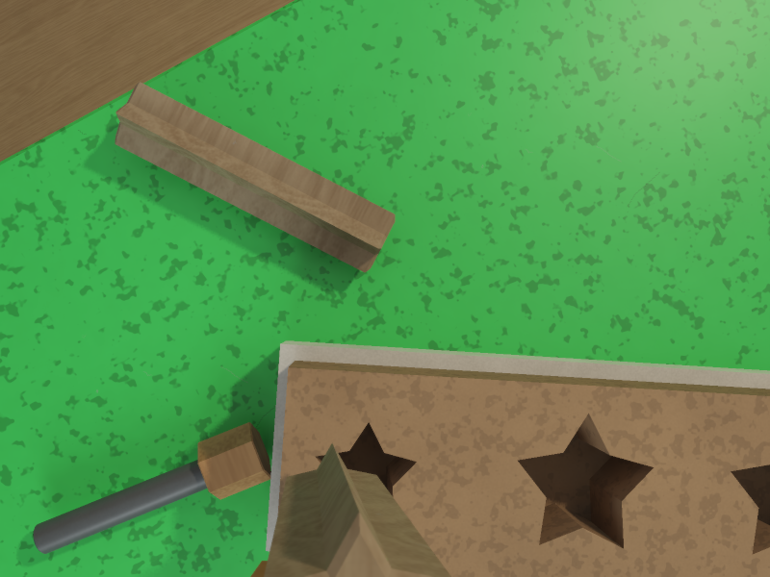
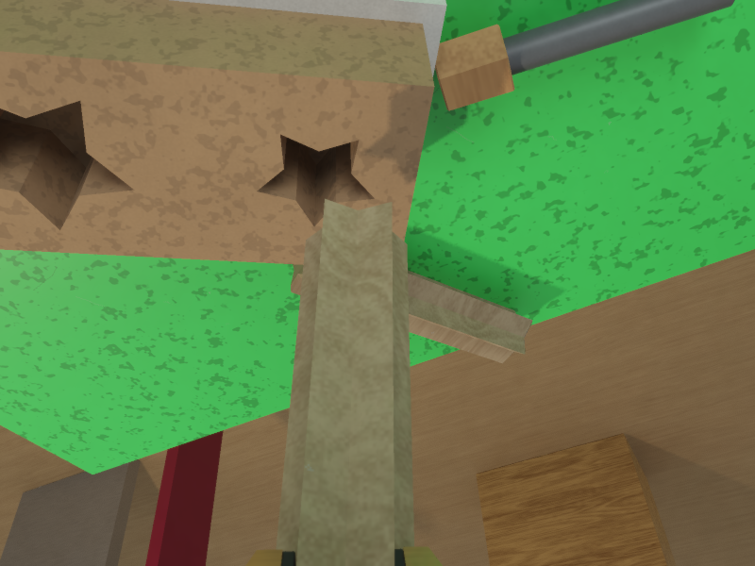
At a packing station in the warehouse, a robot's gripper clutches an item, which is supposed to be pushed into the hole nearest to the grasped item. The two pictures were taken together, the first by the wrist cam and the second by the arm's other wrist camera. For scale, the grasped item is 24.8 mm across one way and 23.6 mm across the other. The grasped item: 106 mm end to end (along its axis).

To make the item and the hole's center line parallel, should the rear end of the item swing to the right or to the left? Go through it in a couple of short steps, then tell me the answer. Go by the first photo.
Tip at [331, 490]
50 mm back along its center line: [339, 527]
If it were straight, that would be at [329, 553]
The difference has a component of 10.7 px to the right
At about 4.88 px/mm, that's 10.7 / 4.88 = 2.2 mm
Its rear end leans asin(2.2 / 50) = 3° that way, so its tip points to the left
So: Left
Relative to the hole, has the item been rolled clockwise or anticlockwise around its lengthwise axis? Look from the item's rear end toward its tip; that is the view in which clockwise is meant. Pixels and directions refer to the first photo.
Anticlockwise
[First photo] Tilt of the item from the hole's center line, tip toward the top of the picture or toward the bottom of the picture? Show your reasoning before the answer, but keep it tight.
Tip at [331, 490]
50 mm back along its center line: [339, 527]
If it were straight, that would be at [329, 553]
The difference has a component of 24.7 px toward the top of the picture
At about 4.92 px/mm, that's 24.7 / 4.92 = 5.0 mm
Its rear end leans asin(5.0 / 50) = 6° that way, so its tip points toward the bottom of the picture
So: Down
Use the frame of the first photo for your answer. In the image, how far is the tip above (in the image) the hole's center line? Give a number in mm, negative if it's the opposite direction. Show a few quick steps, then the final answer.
Tip at [331, 490], hole at [365, 475]
Gap along the axis ≈ 17.6 mm
Pushed straight in, it lands at [332, 475]
Its miss has a component of 1.2 px toward the top of the picture
Scale that way ≈ 3.32 px/mm
Offset = 1.2 / 3.32 = 0.4 mm
So: 0.4
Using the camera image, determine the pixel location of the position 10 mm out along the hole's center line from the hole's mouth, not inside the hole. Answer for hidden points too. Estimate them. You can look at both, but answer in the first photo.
[366, 484]
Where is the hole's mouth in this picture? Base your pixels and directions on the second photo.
[317, 180]
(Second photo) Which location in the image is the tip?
[357, 227]
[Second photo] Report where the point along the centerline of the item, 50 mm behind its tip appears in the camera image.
[350, 416]
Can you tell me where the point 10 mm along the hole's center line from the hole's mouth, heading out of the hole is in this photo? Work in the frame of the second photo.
[316, 205]
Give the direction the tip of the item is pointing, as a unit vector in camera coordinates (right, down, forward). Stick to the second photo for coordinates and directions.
[0.01, -0.79, 0.61]
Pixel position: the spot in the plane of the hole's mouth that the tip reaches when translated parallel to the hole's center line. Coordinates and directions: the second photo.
[355, 181]
